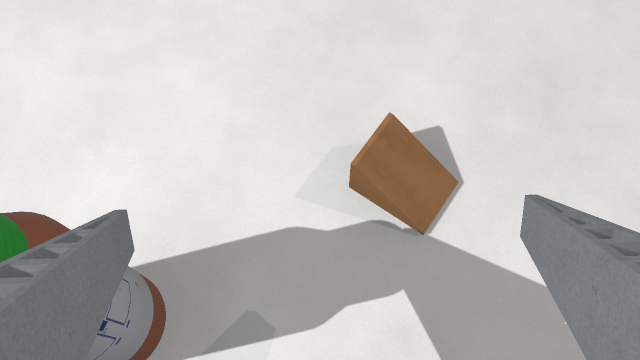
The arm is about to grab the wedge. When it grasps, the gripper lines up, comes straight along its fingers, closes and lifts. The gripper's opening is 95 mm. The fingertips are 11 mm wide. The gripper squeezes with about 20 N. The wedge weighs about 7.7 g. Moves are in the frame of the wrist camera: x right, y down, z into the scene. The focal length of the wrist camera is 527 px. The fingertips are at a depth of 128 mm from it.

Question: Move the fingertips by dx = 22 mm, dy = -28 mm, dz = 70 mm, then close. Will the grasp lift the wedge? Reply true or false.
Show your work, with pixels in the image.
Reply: Open fingertips: (256, 136) and (509, 127)
Their height above the table: 23 mm
Way in: clear.
The fingers overlap it by 6 mm from their tips.
They meet a corner or a slope.
That's too steep for friction to hold.
Answer: false

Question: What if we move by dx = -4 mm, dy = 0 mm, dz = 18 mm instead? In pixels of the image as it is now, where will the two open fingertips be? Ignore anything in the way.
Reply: (139, 224) and (483, 212)

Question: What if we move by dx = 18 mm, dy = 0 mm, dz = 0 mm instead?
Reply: (203, 230) and (595, 216)

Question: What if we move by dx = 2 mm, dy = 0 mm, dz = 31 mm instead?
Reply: (173, 220) and (488, 208)

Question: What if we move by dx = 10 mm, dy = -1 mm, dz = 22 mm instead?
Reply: (192, 219) and (527, 207)

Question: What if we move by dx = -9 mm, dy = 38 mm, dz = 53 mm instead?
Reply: (159, 325) and (435, 316)

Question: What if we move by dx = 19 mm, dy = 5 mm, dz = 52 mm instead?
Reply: (241, 230) and (520, 220)

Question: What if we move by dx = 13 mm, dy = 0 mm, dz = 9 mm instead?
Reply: (192, 226) and (557, 213)
